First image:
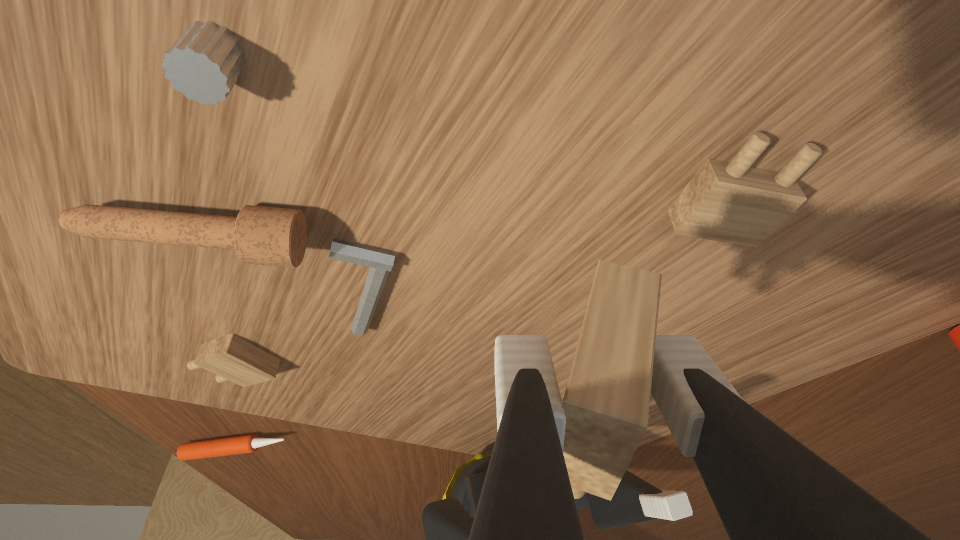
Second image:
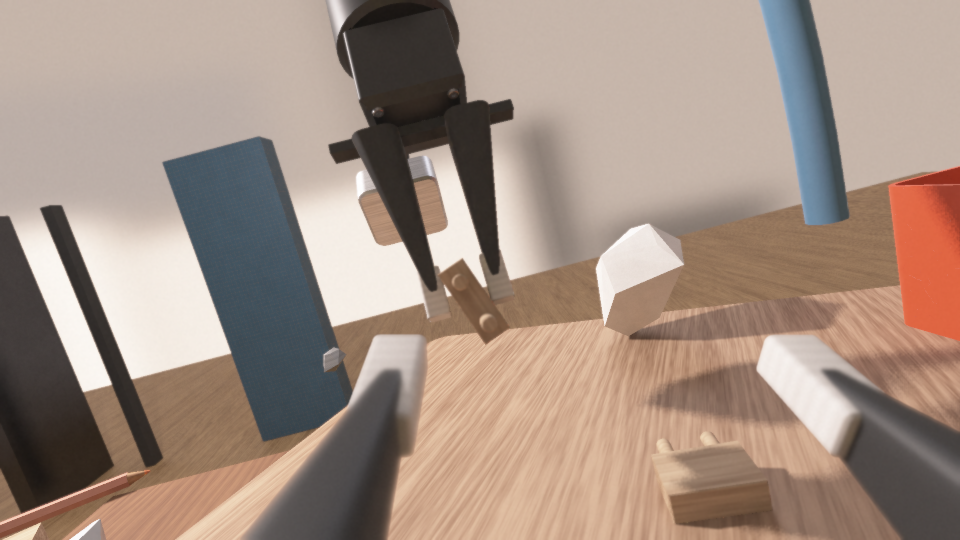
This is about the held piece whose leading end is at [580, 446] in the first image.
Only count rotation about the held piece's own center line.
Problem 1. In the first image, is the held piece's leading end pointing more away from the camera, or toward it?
Away

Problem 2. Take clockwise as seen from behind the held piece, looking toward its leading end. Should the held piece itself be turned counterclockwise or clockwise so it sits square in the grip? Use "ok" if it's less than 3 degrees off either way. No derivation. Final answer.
Counterclockwise
